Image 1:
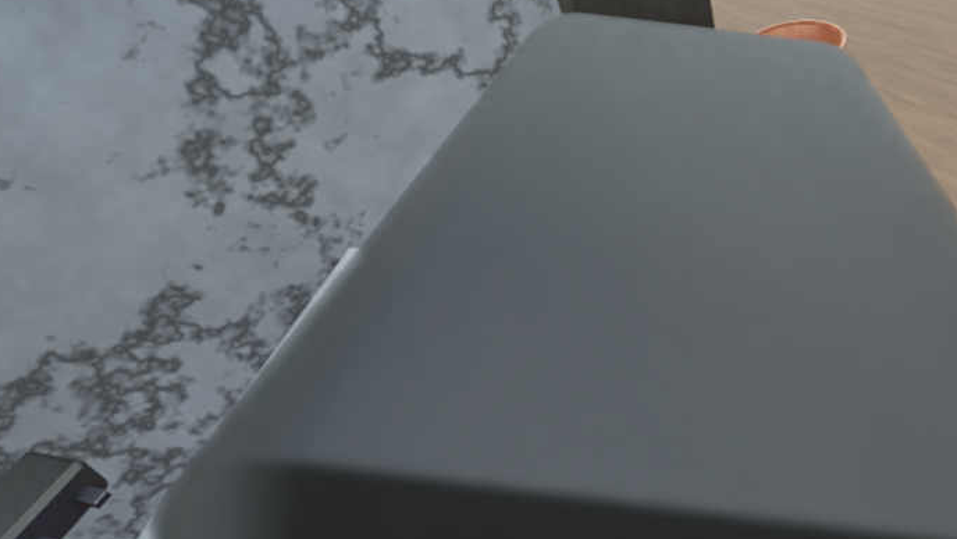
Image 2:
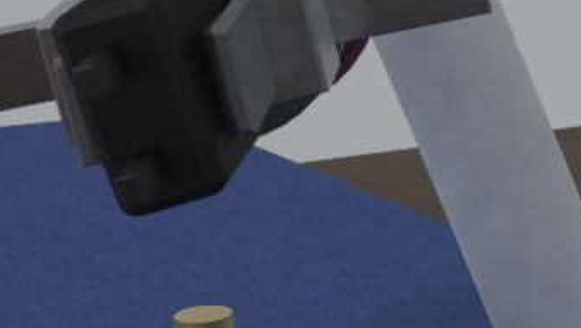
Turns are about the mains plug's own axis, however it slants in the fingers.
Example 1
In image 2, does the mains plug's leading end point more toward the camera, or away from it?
Toward
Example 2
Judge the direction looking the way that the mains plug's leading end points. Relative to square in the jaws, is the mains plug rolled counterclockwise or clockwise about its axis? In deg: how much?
6° clockwise
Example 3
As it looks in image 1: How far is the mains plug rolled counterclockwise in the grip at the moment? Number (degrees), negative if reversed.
-6
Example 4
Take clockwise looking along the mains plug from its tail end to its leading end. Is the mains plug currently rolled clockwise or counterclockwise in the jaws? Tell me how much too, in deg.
6° clockwise
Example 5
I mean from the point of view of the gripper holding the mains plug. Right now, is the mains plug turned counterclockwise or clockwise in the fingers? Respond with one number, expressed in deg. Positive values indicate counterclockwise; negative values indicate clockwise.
-6
